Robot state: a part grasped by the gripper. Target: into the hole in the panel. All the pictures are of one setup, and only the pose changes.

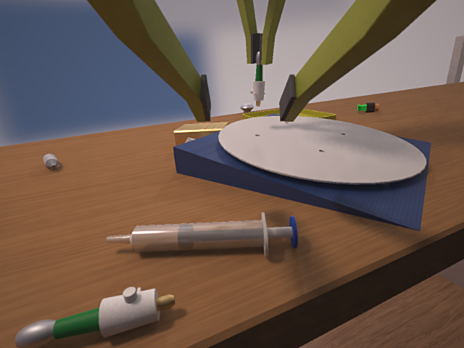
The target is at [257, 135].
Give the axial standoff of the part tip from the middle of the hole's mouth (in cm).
2.40 cm

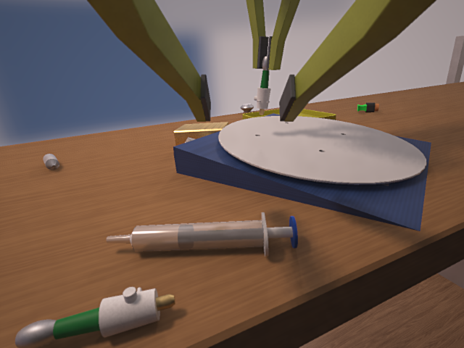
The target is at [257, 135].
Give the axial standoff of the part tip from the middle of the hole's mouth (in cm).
2.04 cm

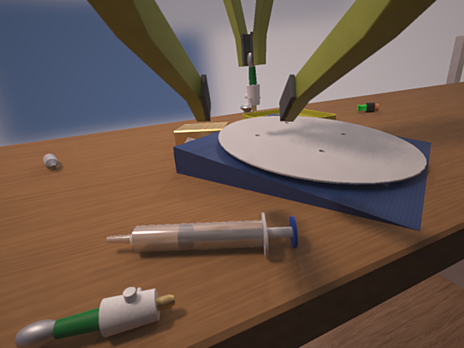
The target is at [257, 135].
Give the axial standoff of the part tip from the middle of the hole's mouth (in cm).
2.33 cm

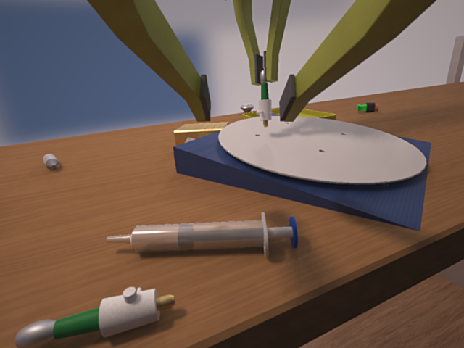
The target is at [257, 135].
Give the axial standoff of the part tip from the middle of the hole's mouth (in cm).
1.02 cm

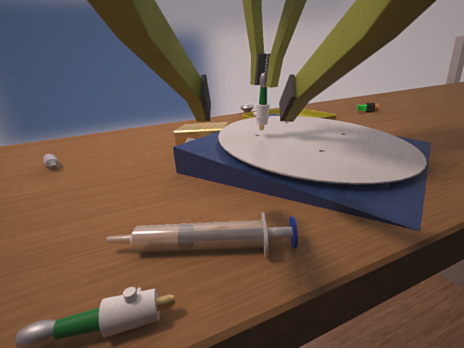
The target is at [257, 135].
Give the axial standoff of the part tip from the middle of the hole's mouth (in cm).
0.65 cm

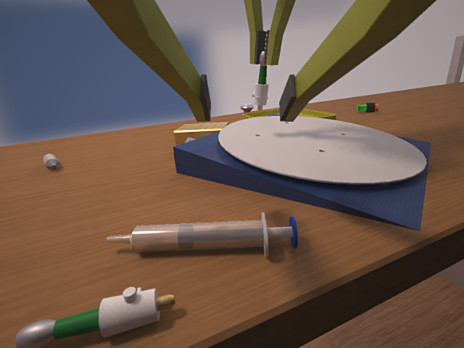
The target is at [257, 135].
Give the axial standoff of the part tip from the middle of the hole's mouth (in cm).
2.45 cm

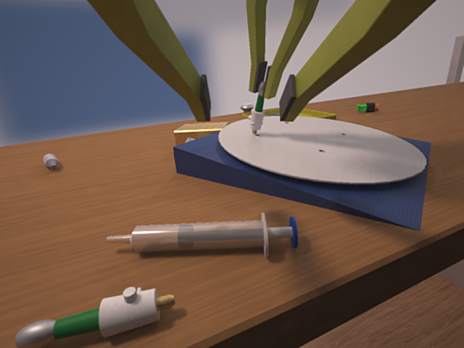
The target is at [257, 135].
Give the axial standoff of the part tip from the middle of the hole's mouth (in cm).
0.05 cm
